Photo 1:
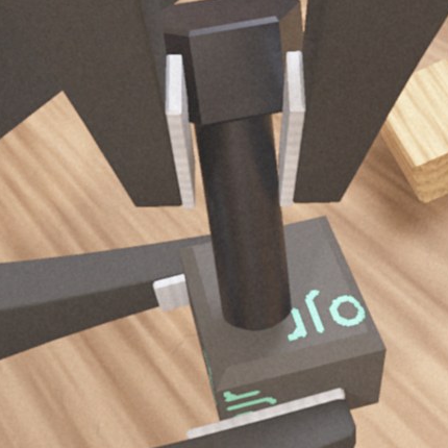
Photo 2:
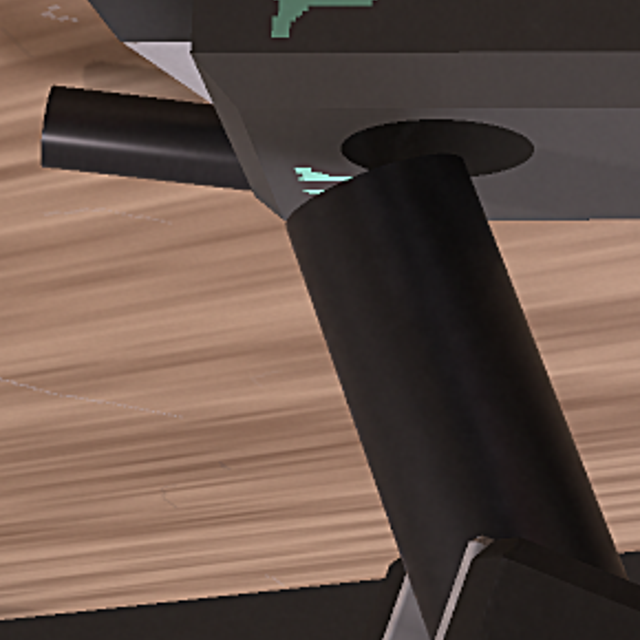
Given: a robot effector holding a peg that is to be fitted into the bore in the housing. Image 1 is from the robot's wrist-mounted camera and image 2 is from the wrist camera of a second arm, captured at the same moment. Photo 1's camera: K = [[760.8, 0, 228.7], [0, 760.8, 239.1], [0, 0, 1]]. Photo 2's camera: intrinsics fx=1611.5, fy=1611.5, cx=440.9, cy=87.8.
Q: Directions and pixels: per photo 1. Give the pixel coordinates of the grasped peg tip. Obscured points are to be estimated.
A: (256, 309)
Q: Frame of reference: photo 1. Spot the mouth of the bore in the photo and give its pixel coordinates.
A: (255, 301)
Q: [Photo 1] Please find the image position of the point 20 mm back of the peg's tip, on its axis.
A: (241, 184)
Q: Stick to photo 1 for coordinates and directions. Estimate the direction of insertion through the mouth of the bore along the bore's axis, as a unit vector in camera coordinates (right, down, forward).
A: [0.08, 0.66, 0.75]
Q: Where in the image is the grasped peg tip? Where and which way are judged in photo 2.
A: (375, 195)
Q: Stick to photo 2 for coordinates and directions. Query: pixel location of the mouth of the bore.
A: (437, 150)
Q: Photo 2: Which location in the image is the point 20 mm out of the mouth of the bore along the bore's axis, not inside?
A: (435, 530)
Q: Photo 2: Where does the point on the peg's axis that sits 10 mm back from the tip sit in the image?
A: (440, 370)
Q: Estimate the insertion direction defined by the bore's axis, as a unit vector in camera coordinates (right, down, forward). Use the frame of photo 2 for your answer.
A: [0.00, -0.94, 0.34]
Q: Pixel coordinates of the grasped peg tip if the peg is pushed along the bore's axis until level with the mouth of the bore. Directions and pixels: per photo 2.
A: (376, 147)
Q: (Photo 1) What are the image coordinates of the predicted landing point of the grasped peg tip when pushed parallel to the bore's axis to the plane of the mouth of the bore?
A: (257, 319)
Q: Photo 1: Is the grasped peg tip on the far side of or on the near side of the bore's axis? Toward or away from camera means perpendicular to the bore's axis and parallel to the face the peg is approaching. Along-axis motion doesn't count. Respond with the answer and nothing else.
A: Near side
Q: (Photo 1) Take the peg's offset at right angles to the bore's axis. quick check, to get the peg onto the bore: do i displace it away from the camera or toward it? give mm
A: away from the camera, 3.3 mm
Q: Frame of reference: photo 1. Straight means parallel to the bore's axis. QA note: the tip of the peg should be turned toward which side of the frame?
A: Left
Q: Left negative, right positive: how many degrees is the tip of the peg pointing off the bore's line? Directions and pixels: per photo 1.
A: 2°
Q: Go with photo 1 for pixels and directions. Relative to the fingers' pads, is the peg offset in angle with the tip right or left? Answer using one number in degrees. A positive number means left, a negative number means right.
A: -6
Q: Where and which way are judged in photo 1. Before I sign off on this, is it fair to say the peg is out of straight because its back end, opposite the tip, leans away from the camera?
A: Yes
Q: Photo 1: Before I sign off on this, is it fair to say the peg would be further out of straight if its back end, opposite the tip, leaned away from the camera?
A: Yes
